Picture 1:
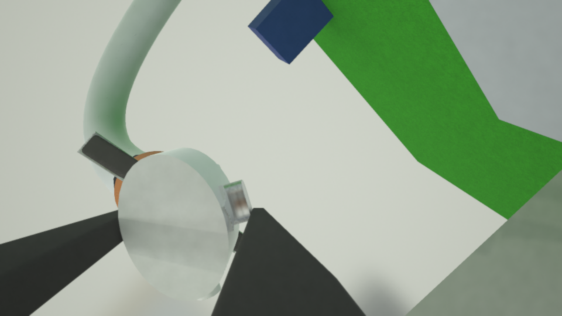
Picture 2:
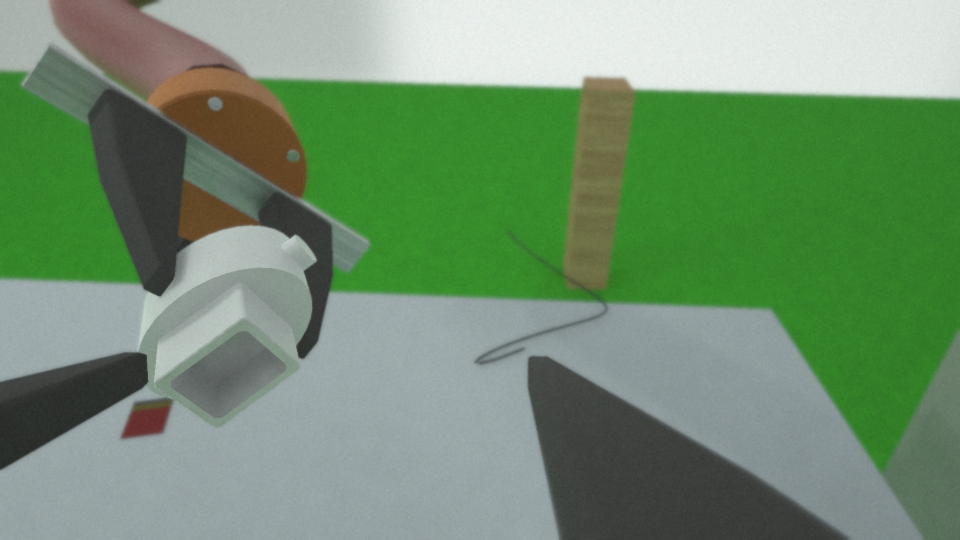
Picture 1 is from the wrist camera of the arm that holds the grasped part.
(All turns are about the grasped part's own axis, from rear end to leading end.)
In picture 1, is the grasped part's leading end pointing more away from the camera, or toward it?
Away

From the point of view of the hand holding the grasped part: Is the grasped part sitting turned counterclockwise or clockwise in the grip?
Counterclockwise

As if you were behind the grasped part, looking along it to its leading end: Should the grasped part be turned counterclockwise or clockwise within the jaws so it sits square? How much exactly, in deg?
Clockwise, 17 degrees

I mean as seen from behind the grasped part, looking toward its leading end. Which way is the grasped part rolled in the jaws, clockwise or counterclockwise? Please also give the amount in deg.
Counterclockwise, 17 degrees

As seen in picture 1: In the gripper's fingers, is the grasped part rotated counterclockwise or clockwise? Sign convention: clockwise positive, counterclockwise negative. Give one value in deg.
-17
